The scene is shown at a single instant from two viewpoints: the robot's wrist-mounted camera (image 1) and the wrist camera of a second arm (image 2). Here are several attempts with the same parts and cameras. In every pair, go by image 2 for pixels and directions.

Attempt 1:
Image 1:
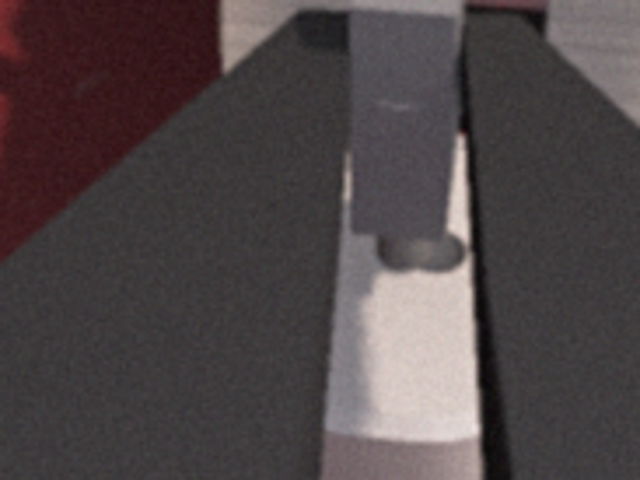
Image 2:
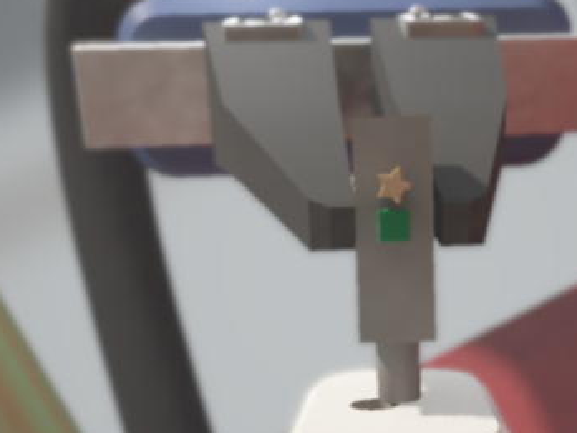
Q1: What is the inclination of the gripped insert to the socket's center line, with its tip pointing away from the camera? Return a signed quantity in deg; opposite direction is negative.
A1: 0
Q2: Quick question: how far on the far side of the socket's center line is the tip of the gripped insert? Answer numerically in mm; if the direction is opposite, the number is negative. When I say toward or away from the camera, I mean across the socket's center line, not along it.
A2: 1.0
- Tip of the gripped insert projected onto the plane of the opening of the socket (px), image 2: [399, 401]

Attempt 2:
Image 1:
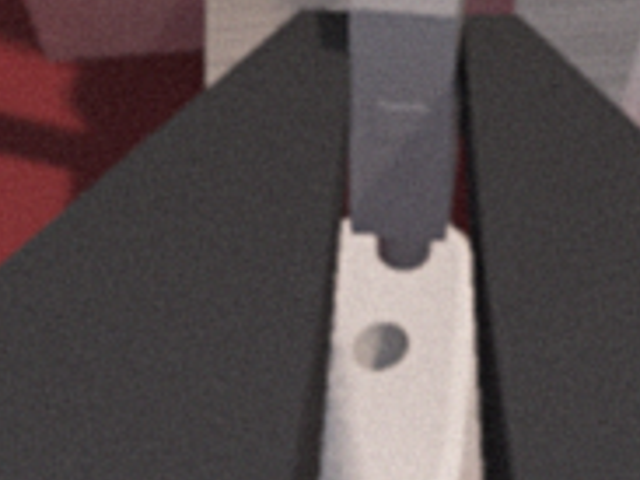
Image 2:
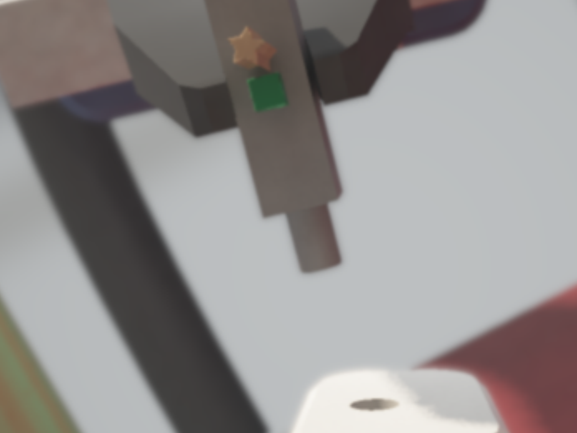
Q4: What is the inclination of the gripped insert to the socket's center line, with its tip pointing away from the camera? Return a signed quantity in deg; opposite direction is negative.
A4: 5
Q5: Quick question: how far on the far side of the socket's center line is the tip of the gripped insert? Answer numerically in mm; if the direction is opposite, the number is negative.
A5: 2.4
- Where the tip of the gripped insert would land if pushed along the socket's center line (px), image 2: [326, 401]

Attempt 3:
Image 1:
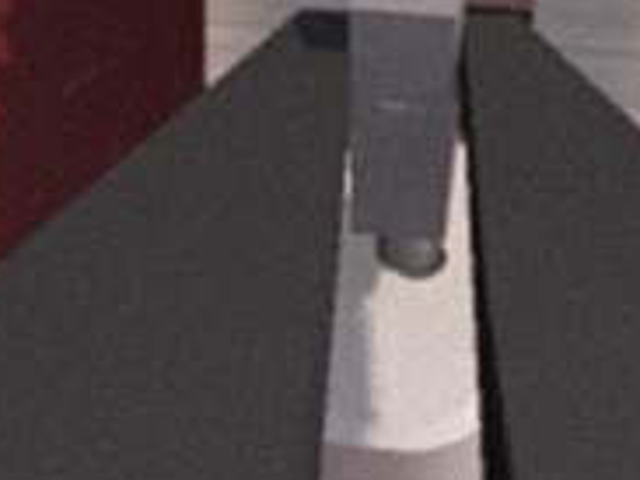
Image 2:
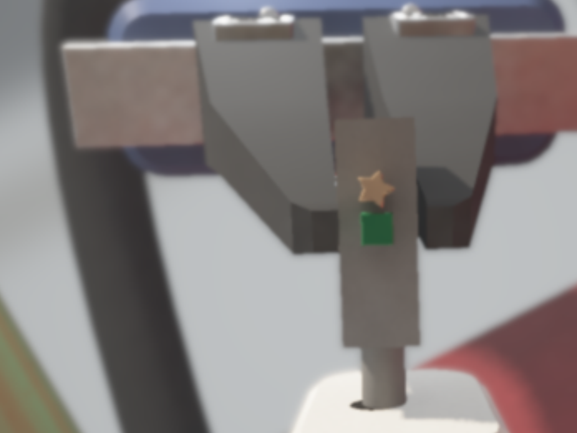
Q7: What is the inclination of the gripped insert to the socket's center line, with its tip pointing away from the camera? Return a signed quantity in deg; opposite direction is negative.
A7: 0
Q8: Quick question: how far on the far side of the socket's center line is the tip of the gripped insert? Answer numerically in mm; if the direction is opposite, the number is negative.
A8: -0.3
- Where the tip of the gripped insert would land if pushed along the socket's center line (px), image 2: [384, 404]

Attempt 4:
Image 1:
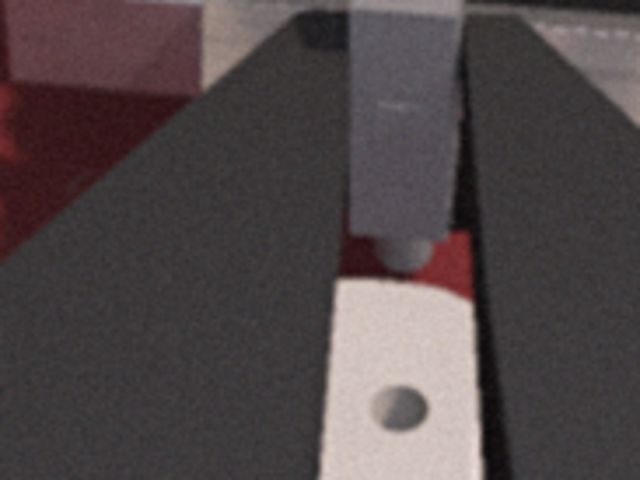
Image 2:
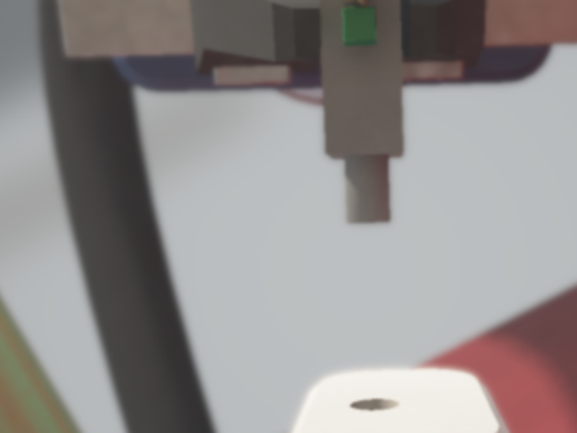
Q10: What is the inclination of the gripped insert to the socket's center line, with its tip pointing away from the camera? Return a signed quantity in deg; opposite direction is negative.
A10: 0
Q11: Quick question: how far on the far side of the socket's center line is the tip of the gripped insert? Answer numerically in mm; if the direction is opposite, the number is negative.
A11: 0.0
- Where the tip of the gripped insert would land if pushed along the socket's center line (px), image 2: [374, 404]

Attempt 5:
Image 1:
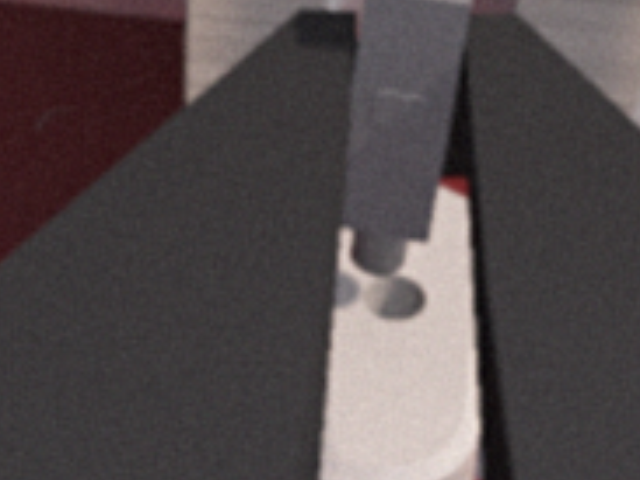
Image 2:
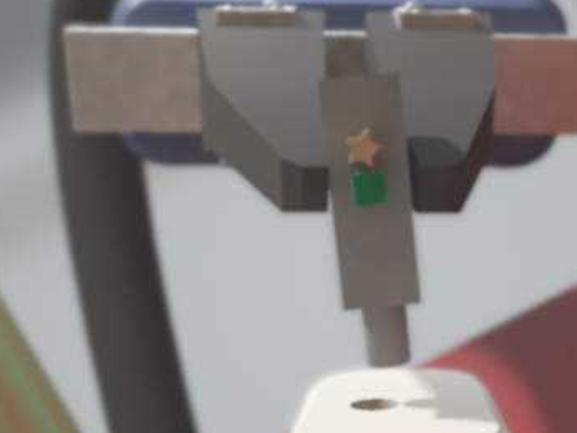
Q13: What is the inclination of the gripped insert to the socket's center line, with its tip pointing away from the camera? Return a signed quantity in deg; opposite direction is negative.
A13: 3
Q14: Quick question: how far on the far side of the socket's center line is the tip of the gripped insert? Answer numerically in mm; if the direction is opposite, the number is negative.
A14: 0.3
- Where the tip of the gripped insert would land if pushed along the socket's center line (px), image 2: [390, 403]
